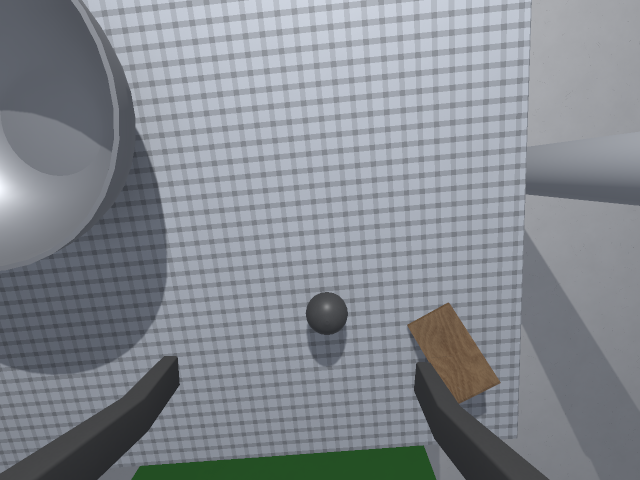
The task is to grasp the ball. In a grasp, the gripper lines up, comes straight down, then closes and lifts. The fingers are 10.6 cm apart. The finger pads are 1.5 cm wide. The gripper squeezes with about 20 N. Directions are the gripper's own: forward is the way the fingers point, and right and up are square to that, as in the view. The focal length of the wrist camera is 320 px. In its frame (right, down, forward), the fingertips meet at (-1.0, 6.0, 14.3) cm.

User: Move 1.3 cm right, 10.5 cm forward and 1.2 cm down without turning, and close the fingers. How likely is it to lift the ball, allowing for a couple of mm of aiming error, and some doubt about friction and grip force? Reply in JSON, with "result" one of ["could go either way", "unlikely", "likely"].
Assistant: {"result": "could go either way"}

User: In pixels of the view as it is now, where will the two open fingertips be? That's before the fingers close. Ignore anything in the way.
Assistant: (256, 303) and (392, 306)

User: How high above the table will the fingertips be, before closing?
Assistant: 2.6 cm
